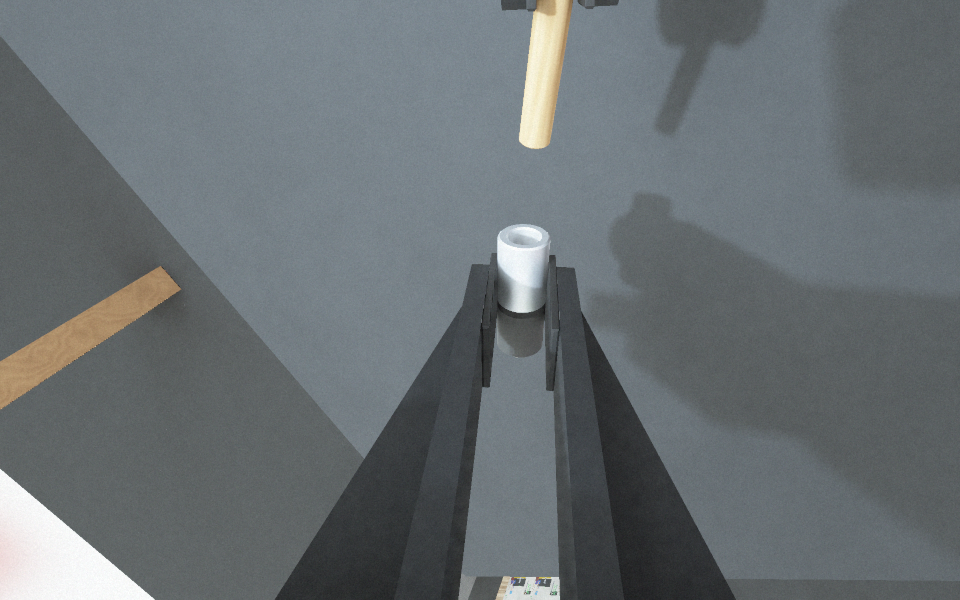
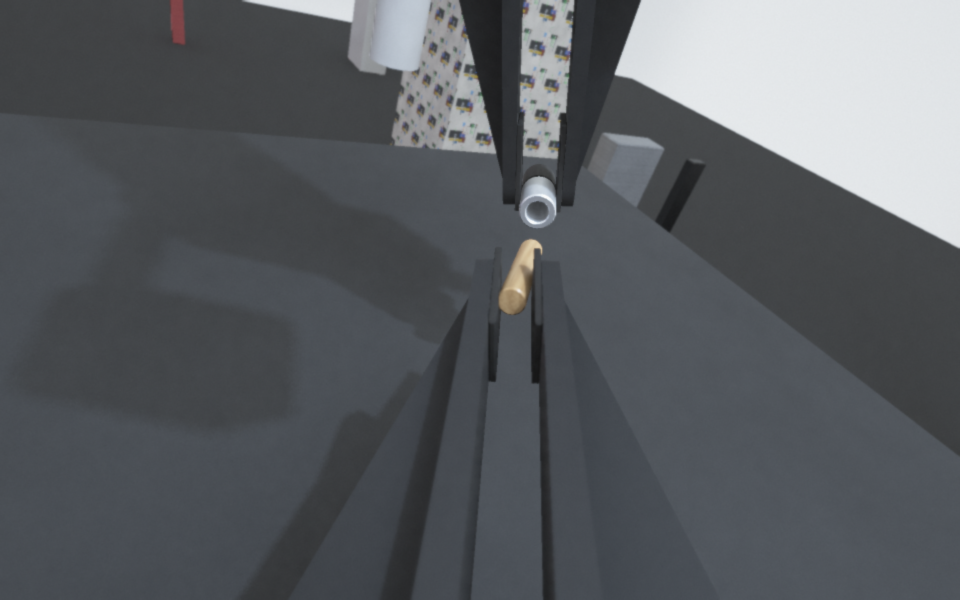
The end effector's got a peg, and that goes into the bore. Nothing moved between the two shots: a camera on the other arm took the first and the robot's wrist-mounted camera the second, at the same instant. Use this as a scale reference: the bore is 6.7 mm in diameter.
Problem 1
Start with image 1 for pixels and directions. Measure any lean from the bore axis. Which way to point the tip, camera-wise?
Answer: Toward the camera.

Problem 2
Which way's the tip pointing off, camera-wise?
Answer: Away from the camera.

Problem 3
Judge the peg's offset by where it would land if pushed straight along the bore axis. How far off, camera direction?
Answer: 3.2 mm too far from the camera.

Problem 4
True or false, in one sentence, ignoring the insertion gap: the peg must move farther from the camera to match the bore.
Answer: False, it must not move farther from the camera.

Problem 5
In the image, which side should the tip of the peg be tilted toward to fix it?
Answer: Right

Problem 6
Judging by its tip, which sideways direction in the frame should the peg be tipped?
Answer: Right

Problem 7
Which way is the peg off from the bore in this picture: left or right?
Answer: right
